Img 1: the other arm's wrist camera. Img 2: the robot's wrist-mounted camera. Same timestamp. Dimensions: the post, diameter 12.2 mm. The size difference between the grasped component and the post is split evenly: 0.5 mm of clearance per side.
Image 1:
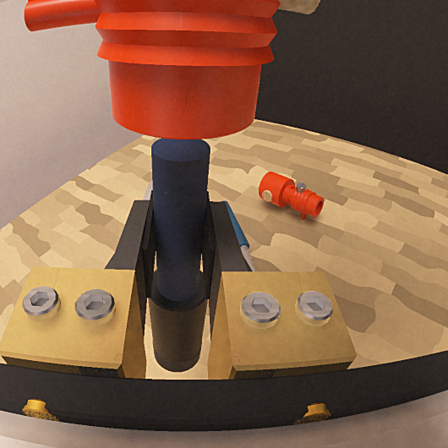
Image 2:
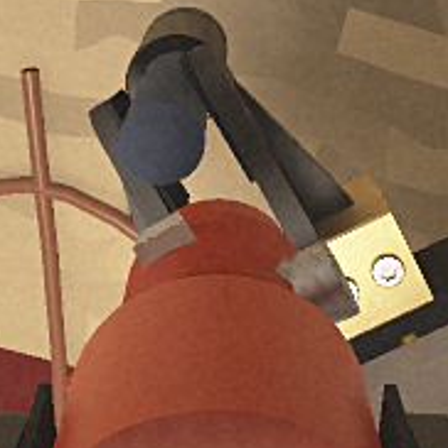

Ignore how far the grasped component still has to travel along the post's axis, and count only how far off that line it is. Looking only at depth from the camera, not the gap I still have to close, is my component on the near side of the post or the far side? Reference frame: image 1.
It's on the near side.
